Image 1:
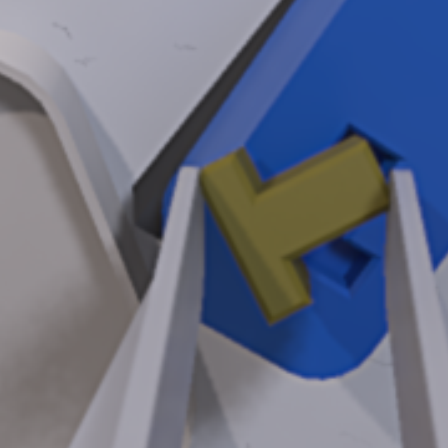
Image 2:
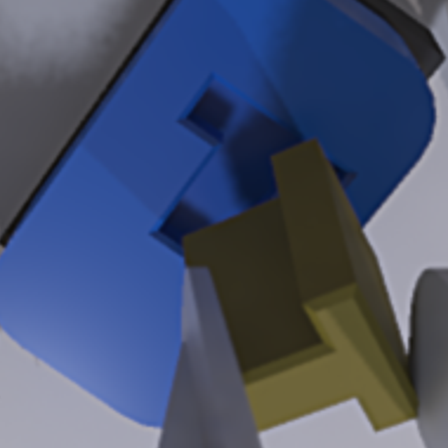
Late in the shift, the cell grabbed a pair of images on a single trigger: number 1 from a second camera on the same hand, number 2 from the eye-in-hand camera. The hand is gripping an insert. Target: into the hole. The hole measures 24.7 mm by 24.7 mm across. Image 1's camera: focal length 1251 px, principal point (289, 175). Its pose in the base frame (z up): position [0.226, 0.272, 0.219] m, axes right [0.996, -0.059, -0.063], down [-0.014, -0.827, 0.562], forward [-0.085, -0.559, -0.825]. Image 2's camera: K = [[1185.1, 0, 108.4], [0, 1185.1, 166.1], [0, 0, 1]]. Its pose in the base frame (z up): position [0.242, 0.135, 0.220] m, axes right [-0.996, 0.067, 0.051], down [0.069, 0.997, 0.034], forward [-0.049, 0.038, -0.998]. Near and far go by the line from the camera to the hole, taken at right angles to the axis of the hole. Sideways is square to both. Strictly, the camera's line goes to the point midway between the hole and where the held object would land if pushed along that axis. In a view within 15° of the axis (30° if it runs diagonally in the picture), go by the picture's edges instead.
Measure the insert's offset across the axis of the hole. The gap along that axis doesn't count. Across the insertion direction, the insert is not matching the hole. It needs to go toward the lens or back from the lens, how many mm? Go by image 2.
Toward the lens, 3.7 mm.
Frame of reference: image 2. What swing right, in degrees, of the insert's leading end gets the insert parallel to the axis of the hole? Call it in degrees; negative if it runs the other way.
6.8
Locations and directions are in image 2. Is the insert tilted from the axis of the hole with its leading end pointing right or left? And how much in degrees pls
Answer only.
6.8° left
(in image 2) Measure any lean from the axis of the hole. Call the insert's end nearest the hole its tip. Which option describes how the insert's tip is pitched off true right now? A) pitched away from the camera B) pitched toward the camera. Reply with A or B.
B
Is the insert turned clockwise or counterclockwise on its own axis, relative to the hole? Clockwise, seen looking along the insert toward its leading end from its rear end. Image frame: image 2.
clockwise
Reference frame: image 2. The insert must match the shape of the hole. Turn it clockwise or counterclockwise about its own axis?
counterclockwise
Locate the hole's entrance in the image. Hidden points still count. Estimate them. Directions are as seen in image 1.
(333, 203)
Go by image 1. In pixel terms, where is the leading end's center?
(304, 195)
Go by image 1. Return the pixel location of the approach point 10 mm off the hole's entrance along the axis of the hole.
(342, 224)
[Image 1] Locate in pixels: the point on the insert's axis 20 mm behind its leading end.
(305, 204)
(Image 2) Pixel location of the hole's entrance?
(232, 191)
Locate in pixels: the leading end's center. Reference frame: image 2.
(270, 227)
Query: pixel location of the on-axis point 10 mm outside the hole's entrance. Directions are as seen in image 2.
(230, 212)
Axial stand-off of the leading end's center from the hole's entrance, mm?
5.2 mm
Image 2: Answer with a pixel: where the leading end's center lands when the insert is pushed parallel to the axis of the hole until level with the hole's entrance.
(270, 215)
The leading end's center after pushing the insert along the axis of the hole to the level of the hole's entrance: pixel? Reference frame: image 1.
(300, 184)
